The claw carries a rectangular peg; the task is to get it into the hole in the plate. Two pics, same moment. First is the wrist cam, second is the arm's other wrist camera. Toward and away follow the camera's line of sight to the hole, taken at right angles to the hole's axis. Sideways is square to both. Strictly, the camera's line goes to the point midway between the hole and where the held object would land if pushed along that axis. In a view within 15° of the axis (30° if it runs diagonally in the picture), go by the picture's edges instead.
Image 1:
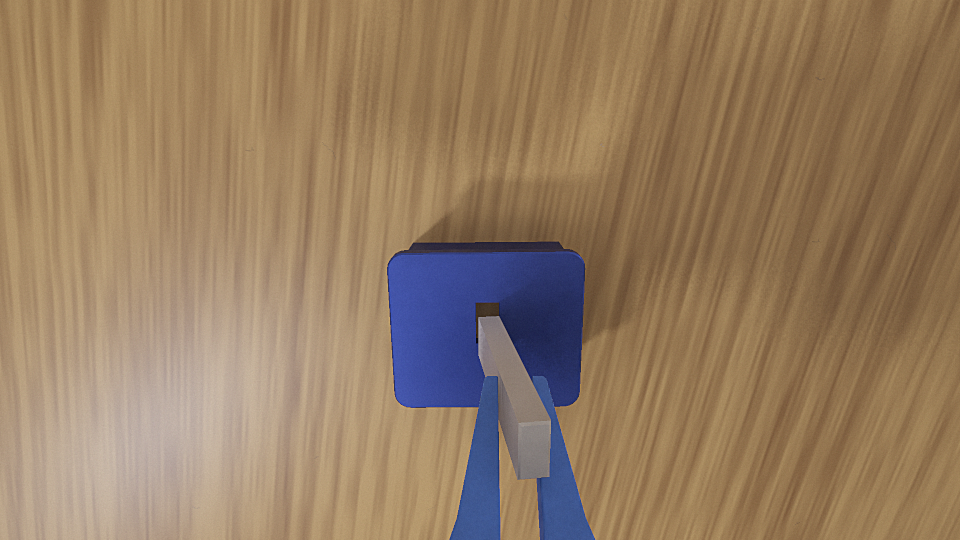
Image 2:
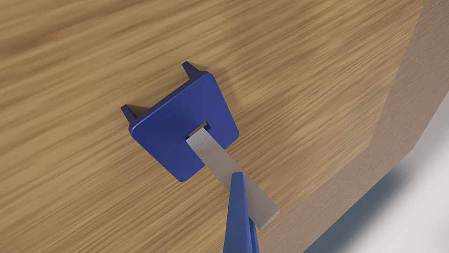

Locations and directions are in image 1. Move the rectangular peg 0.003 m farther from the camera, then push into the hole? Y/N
No. That move goes the wrong way. Tilt the rectangular peg's tail end 8° left, pivoting on its tip. Move the rectangular peg 0.003 m closer to the camera. Then guide it straight in.
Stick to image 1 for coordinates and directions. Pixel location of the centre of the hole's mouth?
[487, 323]
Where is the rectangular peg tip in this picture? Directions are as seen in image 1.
[488, 335]
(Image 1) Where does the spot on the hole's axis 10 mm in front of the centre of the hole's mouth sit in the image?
[487, 338]
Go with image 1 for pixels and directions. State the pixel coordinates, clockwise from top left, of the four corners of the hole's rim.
[475, 302], [499, 302], [499, 343], [476, 343]
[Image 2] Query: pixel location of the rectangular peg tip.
[195, 136]
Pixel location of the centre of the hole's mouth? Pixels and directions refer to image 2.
[199, 131]
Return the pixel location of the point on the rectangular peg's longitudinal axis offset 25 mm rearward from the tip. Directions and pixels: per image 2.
[227, 171]
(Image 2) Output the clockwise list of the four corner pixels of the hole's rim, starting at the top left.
[188, 134], [206, 120], [210, 128], [193, 141]
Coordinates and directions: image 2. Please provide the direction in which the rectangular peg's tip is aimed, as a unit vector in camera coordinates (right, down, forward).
[-0.61, -0.59, 0.53]
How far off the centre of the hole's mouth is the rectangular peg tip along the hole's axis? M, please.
0.001 m
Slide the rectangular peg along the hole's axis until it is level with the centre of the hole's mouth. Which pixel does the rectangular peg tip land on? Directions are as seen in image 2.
[195, 135]
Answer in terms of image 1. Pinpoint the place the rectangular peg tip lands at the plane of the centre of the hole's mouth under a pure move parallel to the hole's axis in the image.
[488, 334]
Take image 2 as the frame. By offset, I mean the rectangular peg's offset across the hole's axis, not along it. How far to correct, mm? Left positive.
-3 mm
